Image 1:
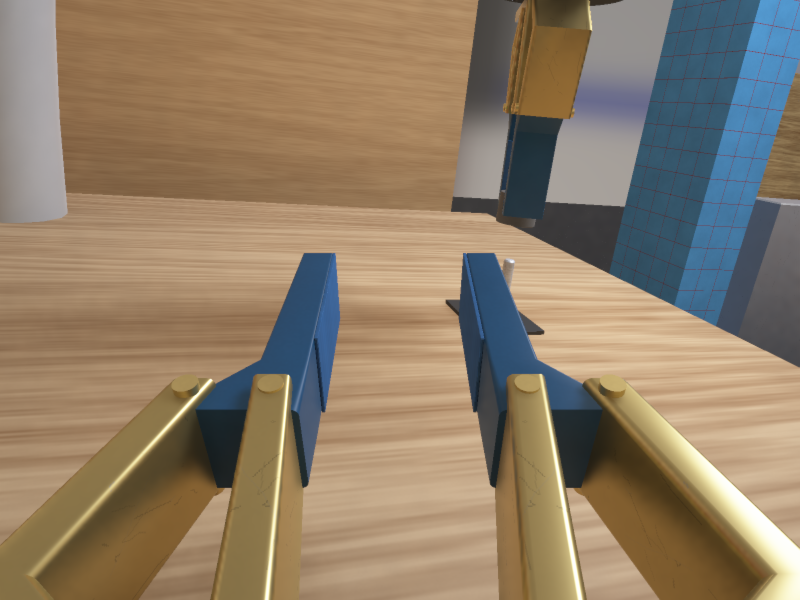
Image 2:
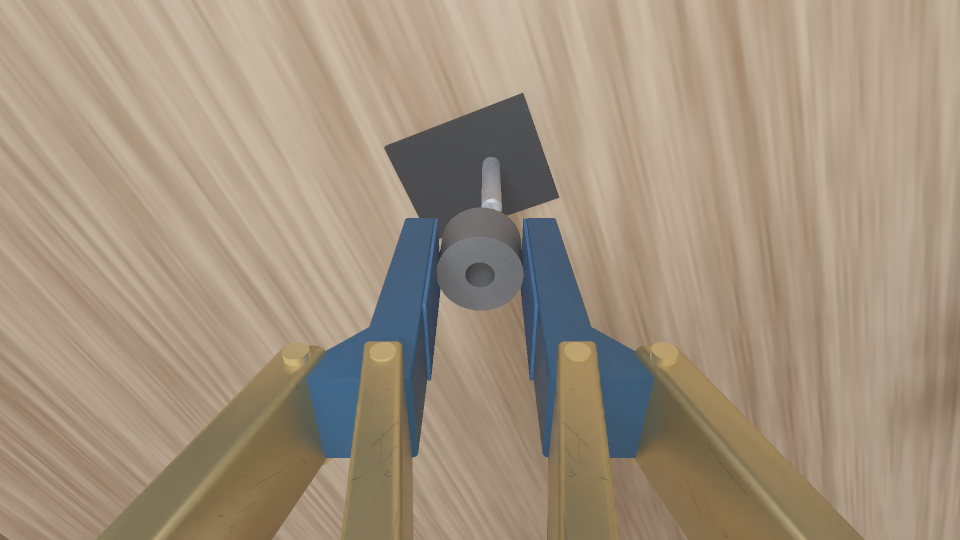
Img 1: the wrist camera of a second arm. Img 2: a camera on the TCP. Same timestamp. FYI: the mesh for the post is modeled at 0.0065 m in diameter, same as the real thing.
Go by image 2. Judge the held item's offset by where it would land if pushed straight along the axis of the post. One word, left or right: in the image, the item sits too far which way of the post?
left

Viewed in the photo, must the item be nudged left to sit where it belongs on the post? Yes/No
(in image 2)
No

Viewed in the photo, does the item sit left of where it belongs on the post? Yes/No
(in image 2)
Yes
